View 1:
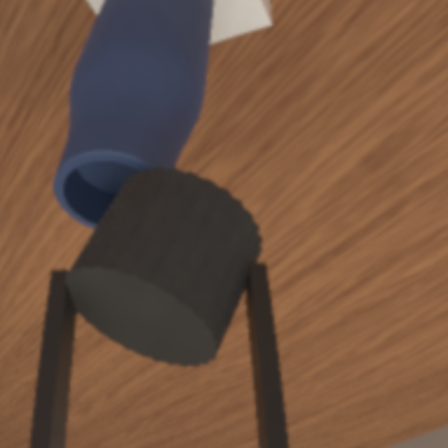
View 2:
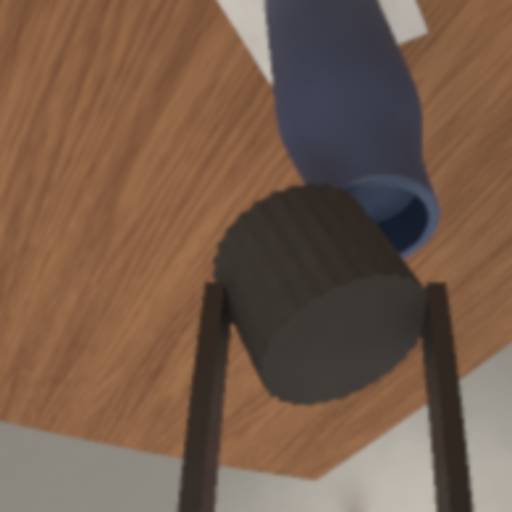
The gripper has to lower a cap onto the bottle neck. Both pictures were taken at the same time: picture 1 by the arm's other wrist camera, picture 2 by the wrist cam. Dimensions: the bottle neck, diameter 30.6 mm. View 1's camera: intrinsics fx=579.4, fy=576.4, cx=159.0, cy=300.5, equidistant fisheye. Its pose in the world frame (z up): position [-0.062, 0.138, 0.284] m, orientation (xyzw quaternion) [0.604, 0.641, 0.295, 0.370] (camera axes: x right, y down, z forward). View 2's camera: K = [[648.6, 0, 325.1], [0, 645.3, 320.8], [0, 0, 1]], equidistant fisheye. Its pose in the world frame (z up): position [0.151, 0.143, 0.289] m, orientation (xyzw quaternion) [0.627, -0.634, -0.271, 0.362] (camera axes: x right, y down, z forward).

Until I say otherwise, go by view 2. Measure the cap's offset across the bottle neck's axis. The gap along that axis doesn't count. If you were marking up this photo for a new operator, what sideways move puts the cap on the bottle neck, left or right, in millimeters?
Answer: Right, 20 mm
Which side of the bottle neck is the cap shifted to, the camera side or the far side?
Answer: The camera side, 4 mm.
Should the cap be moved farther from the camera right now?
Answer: Yes
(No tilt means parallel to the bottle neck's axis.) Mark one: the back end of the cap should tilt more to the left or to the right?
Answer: left
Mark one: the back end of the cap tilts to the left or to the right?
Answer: right
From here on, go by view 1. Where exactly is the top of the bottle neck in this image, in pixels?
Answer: (110, 196)
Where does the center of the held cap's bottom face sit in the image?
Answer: (189, 224)
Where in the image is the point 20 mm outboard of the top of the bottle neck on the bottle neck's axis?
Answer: (96, 257)
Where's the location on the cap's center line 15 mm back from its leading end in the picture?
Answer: (164, 270)
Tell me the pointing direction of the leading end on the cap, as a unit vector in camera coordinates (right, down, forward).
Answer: [0.41, -0.79, 0.45]
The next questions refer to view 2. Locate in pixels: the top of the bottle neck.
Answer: (377, 225)
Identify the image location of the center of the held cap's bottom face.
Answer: (291, 251)
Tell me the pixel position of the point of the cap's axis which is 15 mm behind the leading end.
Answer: (319, 296)
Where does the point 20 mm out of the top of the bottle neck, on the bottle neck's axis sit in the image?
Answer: (392, 290)
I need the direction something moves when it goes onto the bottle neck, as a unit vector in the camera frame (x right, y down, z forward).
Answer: [-0.12, -0.80, 0.59]
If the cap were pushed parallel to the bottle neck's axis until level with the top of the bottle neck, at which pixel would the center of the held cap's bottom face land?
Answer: (289, 229)
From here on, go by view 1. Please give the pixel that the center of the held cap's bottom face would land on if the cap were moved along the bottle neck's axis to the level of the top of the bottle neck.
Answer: (192, 203)
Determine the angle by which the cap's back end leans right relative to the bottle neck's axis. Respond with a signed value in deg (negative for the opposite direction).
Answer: -17
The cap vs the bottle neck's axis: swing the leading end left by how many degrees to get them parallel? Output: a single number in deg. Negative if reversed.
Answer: 17
